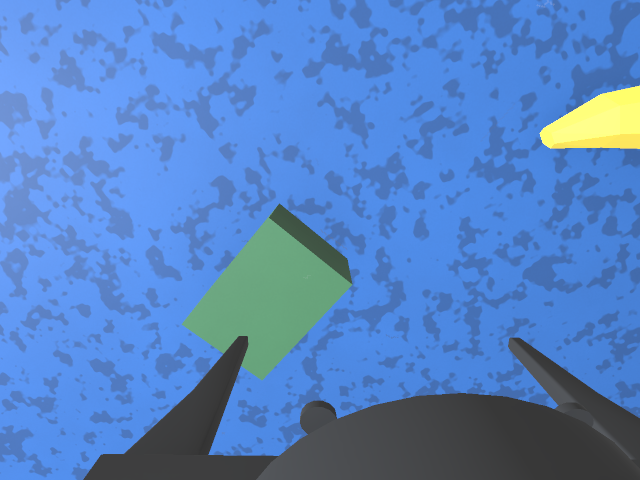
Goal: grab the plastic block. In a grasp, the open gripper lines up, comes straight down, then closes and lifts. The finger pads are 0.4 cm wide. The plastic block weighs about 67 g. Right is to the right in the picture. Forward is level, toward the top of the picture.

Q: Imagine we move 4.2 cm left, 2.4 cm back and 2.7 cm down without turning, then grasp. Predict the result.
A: The fingers miss it, and close on air.
